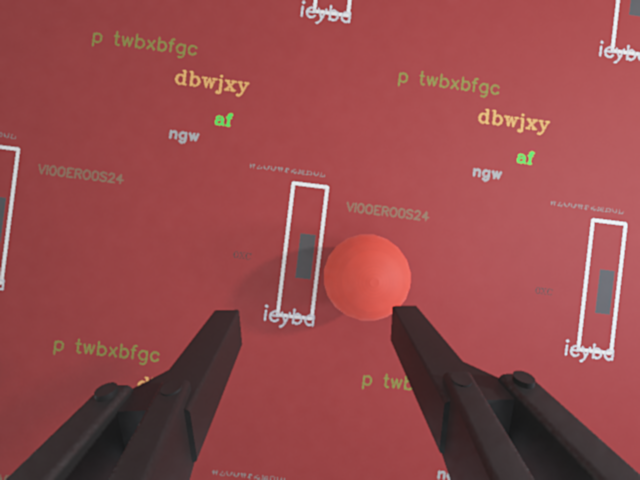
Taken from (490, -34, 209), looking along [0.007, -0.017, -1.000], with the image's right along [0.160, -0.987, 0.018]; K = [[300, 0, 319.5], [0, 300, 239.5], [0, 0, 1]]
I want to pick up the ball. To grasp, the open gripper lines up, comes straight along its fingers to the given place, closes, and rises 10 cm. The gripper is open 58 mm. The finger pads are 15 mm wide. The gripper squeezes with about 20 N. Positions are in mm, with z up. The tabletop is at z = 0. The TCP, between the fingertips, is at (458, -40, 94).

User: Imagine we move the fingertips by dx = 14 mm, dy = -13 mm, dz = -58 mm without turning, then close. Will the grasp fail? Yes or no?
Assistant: Yes

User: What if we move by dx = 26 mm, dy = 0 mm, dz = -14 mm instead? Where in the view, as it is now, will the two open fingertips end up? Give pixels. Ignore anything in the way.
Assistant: (258, 259) and (392, 256)

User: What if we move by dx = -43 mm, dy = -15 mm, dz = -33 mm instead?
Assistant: (273, 398) and (390, 395)

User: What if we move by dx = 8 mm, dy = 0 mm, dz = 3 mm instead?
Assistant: (242, 310) and (396, 306)

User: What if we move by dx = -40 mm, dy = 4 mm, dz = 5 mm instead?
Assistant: (207, 437) and (365, 432)
